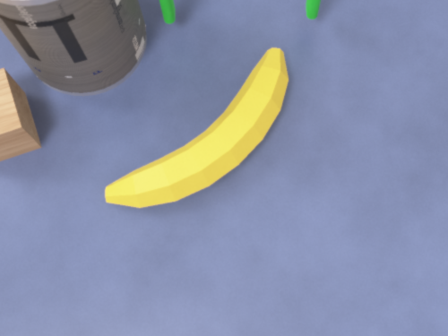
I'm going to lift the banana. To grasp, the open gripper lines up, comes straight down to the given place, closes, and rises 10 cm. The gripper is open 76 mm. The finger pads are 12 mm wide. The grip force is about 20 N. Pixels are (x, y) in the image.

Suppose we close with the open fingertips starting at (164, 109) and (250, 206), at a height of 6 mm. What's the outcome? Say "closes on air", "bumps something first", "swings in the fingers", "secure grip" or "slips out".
secure grip
